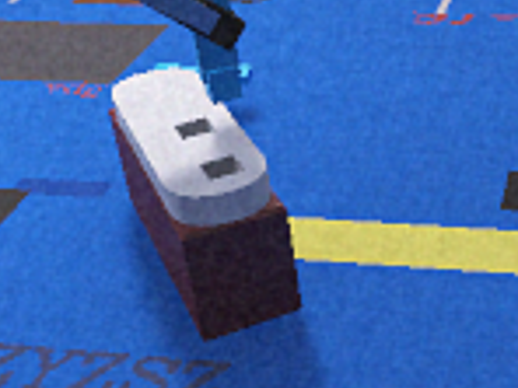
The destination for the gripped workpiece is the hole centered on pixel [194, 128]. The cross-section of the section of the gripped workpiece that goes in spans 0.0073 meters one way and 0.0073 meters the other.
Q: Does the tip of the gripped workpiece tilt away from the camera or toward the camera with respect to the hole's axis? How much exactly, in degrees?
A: Unclear from this view: somewhere between 20.0 degrees toward and 11.0 degrees away. I'd look again from closer, or from another side.
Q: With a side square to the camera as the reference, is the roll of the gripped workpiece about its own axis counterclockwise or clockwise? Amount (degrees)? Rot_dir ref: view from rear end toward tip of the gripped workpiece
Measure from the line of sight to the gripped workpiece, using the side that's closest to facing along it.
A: Unclear from this view: somewhere between 26.0 degrees clockwise and 27.0 degrees counterclockwise. I'd look again from closer, or from another side.
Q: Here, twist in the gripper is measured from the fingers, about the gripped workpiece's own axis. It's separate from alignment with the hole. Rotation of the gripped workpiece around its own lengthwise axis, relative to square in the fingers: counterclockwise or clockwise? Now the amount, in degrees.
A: Hard to tell from this view: probably between 25.0 degrees clockwise and 28.0 degrees counterclockwise. I'd look again from closer, or from another side.
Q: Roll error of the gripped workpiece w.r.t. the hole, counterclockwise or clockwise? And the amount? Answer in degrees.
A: Hard to tell from this view: somewhere between 37.0 degrees clockwise and 16.0 degrees counterclockwise. I'd look again from closer, or from another side.
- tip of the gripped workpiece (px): (223, 95)
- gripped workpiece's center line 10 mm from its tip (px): (217, 57)
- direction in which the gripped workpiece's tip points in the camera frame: [0.03, 0.84, 0.53]
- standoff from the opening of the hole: 6 mm
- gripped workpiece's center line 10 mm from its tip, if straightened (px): (217, 57)
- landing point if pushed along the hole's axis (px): (228, 119)
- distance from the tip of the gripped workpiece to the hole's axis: 8 mm
